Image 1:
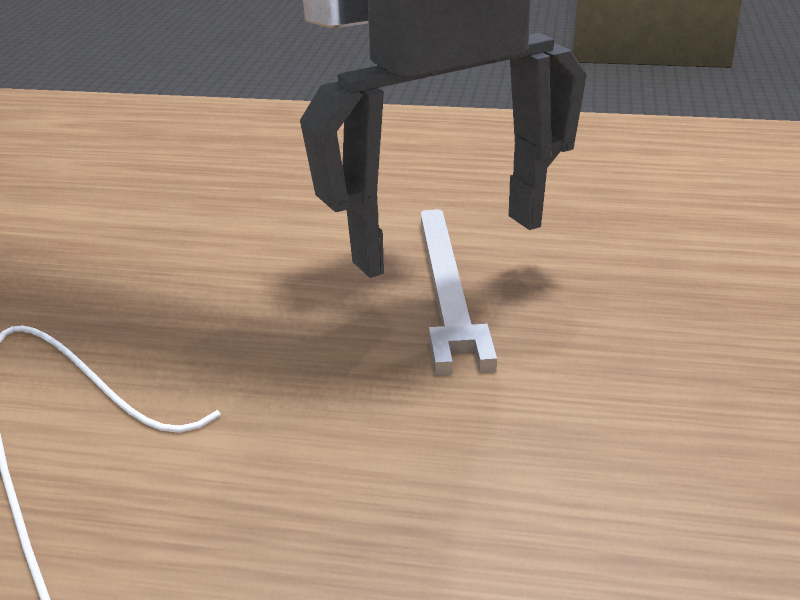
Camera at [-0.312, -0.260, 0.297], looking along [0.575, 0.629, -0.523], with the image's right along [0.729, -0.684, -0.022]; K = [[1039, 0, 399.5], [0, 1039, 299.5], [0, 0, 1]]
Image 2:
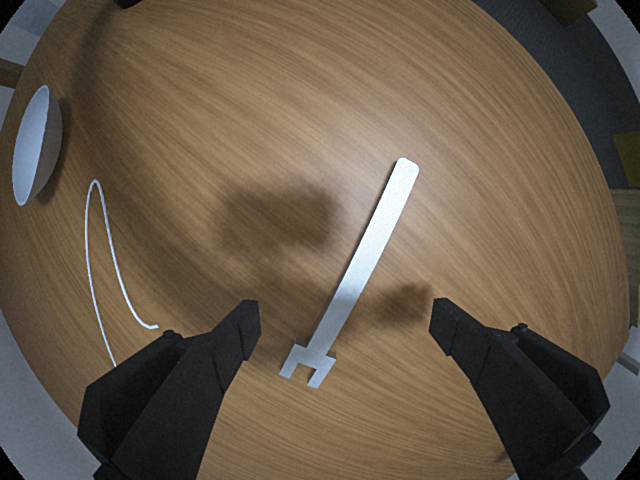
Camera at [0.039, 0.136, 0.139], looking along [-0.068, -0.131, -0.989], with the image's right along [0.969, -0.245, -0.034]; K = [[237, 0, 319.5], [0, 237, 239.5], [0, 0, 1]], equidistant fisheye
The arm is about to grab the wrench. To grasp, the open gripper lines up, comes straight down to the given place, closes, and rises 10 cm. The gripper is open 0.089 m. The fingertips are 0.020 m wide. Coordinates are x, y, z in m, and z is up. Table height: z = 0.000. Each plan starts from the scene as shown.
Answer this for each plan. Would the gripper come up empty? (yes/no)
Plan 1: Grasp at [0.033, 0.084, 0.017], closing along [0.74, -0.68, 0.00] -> yes
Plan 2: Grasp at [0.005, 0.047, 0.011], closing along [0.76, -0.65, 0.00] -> yes
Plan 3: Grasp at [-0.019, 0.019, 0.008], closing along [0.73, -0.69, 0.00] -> yes
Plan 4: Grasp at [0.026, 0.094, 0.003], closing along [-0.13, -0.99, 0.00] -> yes
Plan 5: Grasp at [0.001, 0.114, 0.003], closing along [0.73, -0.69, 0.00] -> yes
